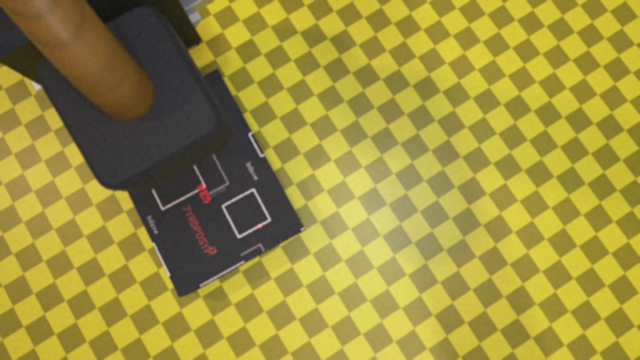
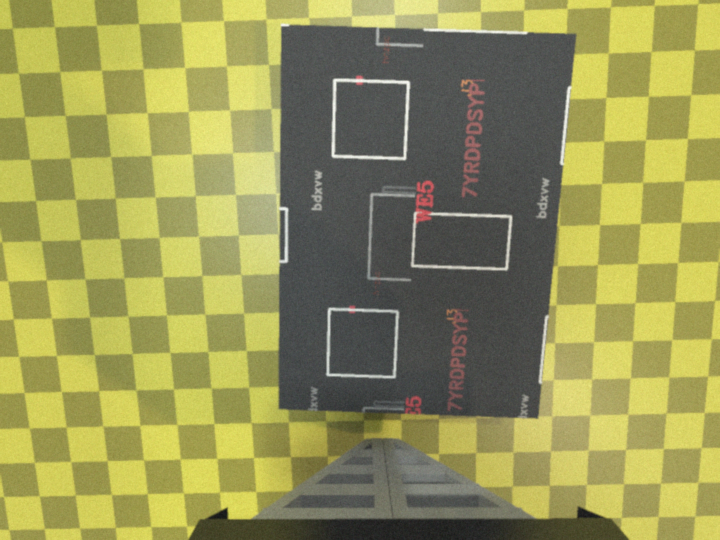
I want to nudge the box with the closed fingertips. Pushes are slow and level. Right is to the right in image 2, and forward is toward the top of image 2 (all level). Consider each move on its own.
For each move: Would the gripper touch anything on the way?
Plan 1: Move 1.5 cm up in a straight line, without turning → No
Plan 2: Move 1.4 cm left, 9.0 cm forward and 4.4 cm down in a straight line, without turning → Yes
